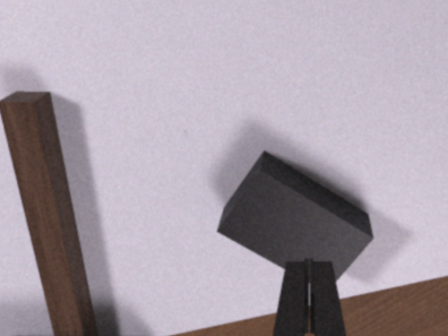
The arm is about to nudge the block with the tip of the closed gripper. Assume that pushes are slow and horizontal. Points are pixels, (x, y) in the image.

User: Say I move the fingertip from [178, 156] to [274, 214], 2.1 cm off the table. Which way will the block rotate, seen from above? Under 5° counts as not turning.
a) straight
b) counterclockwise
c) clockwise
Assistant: a
